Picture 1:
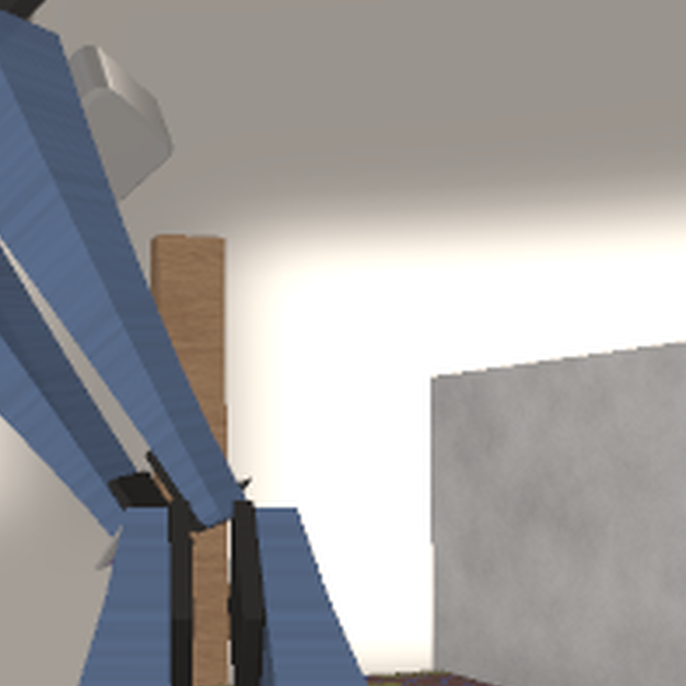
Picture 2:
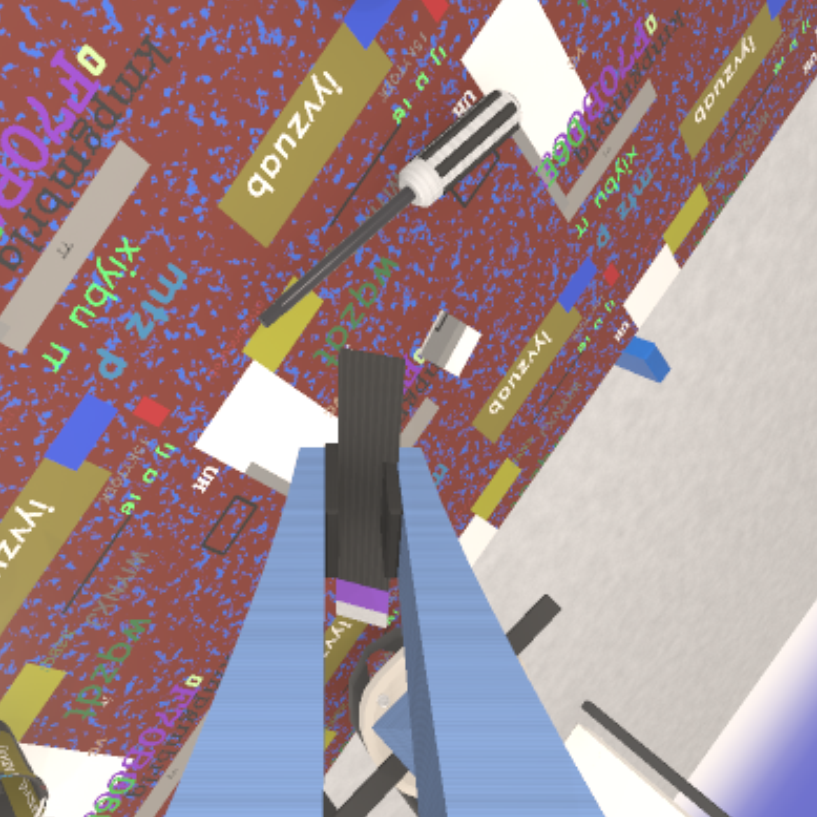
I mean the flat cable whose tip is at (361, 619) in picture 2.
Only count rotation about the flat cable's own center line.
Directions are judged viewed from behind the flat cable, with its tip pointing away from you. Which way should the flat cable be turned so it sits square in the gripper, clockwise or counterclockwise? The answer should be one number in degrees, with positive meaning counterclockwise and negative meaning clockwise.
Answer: +20
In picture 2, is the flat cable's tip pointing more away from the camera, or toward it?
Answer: Away
